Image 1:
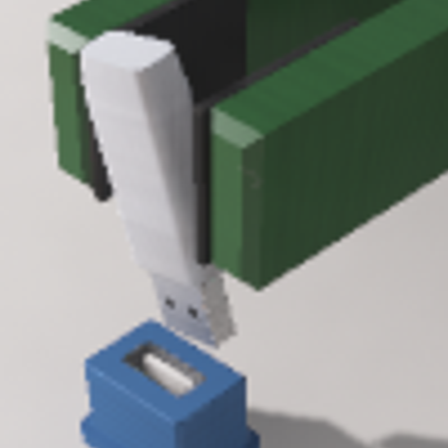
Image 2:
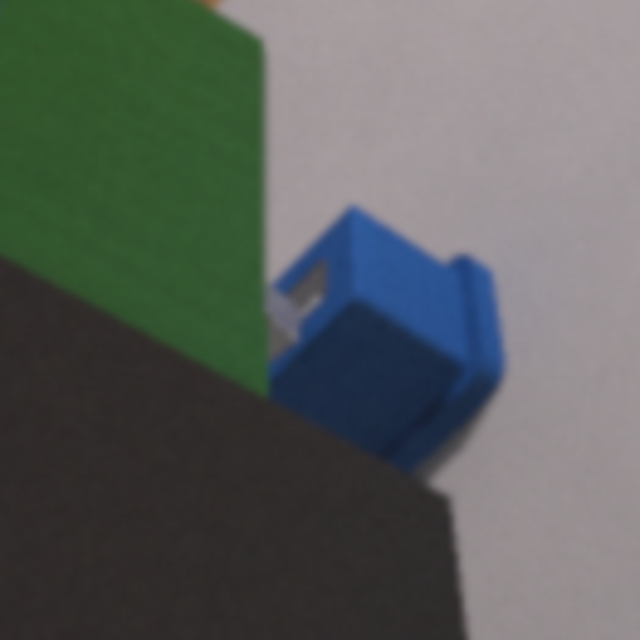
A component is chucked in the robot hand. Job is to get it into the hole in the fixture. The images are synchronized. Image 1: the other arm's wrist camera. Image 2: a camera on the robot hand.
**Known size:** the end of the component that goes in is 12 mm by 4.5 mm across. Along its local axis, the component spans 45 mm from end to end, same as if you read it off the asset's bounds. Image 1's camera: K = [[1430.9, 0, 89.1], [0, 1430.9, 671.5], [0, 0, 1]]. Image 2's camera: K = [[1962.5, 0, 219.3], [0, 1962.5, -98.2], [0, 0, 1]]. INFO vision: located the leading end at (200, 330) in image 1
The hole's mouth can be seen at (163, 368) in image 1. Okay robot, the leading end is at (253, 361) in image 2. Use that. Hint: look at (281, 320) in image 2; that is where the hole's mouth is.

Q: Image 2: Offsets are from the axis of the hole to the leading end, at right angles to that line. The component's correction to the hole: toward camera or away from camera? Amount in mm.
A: Away from camera, 6 mm.
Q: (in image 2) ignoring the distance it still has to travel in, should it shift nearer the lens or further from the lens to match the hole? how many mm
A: further from the lens, 6 mm
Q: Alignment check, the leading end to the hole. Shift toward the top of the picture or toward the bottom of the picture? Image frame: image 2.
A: Up
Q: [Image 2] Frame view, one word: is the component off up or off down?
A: down
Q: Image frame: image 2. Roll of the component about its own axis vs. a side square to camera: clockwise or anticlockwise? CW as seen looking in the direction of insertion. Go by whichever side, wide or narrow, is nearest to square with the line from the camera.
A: Clockwise
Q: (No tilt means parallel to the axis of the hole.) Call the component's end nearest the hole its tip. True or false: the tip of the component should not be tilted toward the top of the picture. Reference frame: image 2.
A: False
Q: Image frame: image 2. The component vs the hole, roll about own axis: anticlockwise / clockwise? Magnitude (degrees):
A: 0°
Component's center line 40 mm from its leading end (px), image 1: (135, 86)
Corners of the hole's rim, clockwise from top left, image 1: (123, 358), (148, 342), (204, 378), (178, 395)
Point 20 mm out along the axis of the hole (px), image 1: (153, 258)
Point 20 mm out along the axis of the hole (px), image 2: (110, 212)
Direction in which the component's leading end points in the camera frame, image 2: [0.69, 0.69, 0.23]
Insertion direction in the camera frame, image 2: [0.80, 0.55, 0.25]
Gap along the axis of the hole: 3 mm
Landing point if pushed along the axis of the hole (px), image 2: (278, 377)
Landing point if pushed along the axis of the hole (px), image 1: (201, 345)
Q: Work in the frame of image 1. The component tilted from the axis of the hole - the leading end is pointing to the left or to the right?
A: Right
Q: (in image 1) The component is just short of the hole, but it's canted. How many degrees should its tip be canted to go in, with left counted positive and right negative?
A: +9°
